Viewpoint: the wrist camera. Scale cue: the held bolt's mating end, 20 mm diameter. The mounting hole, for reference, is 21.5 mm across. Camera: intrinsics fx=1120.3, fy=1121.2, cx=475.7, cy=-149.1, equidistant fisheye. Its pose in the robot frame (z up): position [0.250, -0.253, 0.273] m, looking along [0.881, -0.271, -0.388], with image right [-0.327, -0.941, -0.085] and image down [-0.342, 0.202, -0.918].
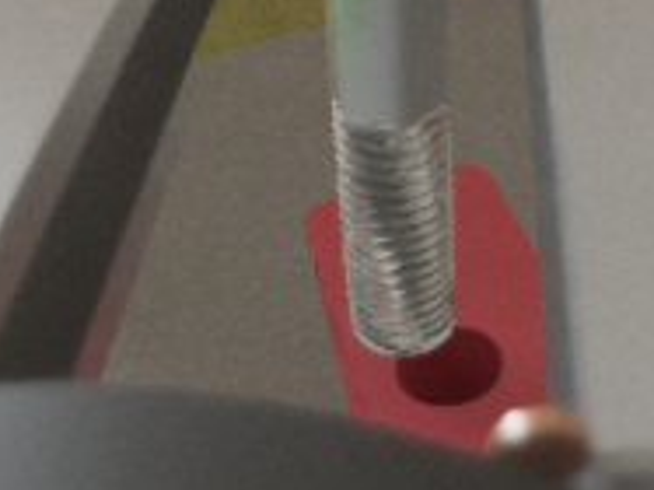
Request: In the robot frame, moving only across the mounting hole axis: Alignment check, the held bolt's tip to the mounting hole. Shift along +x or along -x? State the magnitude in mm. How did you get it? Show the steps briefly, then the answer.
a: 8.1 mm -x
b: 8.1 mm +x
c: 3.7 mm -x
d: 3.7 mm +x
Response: Move right ≈ 7.4 mm, along [-0.18, -0.98, 0.00]
Move farther from the camera ≈ -2.4 mm, along [0.98, -0.18, 0.00]
x: 7.4 × -0.18 + -2.4 × 0.98 = -3.7 mm
Answer: c
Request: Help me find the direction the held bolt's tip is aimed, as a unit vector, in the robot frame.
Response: [0.02, 0.08, -1.00]
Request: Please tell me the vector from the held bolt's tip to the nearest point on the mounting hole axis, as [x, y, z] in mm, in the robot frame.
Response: [-3.6, -6.8, 0.0]
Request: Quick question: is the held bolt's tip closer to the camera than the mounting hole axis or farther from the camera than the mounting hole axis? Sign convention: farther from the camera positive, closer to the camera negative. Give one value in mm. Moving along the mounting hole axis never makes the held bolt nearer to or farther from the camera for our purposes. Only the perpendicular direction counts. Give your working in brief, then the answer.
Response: Tip at (402, 322), mounting hole at (449, 365)
Gap along the axis ≈ 12.0 mm
Pushed straight in, it lands at (410, 362)
Its miss has a component of 8.7 px farther from the camera
Scale that way ≈ 3.7 px/mm
Offset = 8.7 / 3.7 = 2.4 mm
Answer: 2.4
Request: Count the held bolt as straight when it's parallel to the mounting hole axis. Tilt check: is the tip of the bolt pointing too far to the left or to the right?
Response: left
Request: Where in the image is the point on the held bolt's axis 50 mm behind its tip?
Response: (391, 114)
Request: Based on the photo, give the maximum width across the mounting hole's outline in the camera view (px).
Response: 110 px
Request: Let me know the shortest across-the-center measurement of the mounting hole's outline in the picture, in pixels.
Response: 80 px
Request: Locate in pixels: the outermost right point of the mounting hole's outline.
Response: (503, 356)
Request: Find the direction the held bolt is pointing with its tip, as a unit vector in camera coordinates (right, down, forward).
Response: [0.00, 0.92, 0.38]
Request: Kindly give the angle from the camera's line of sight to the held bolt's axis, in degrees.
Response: 43°
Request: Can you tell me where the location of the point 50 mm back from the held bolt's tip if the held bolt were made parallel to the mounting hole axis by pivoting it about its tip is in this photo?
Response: (365, 115)
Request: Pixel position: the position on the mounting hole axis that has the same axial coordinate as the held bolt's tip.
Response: (442, 324)
